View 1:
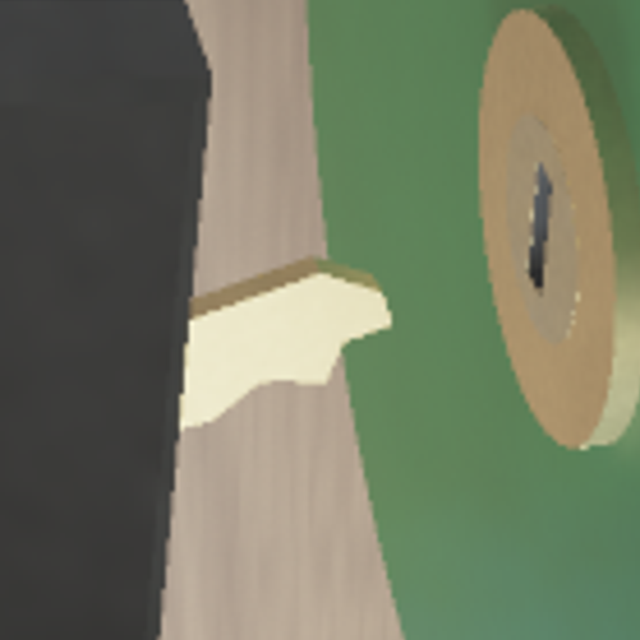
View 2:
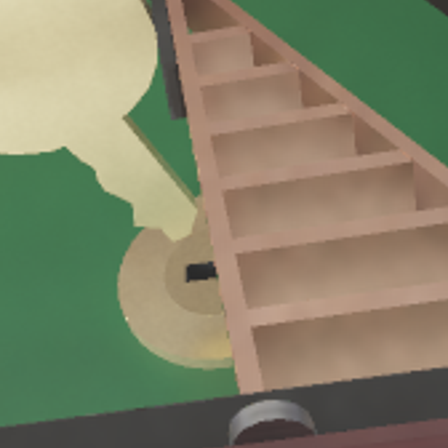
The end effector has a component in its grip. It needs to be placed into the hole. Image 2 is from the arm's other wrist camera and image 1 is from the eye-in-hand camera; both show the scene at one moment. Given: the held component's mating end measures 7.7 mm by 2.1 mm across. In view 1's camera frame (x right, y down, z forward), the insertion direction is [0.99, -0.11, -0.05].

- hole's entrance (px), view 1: (540, 228)
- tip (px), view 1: (382, 299)
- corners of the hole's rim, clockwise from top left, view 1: (538, 157), (553, 184), (541, 298), (528, 270)
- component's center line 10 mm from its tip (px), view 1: (221, 356)
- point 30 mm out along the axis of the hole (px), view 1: (35, 286)
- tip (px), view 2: (180, 231)
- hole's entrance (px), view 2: (217, 269)
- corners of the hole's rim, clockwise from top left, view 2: (184, 265), (250, 256), (251, 273), (185, 282)
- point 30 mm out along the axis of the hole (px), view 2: (153, 89)
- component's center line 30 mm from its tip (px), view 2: (43, 69)
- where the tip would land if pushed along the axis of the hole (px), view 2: (200, 285)
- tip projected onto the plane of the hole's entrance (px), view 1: (548, 280)

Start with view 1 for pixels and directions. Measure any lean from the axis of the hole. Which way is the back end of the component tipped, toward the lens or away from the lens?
Away from the lens

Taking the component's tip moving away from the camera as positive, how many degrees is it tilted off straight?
-6°

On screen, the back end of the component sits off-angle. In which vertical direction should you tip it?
Up

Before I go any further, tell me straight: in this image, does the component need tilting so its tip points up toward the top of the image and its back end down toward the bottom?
No

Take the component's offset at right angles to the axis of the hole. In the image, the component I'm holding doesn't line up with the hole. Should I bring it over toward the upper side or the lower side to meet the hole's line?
upper

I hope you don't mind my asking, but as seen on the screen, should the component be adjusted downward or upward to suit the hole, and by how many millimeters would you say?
Upward, 3.1 mm

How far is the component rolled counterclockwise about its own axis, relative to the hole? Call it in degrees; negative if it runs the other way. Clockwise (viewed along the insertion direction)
7

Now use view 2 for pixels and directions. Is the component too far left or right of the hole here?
left

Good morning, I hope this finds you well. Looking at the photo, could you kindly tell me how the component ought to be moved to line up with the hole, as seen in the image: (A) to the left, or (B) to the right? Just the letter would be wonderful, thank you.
B

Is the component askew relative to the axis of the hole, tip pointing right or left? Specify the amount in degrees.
right, 15°
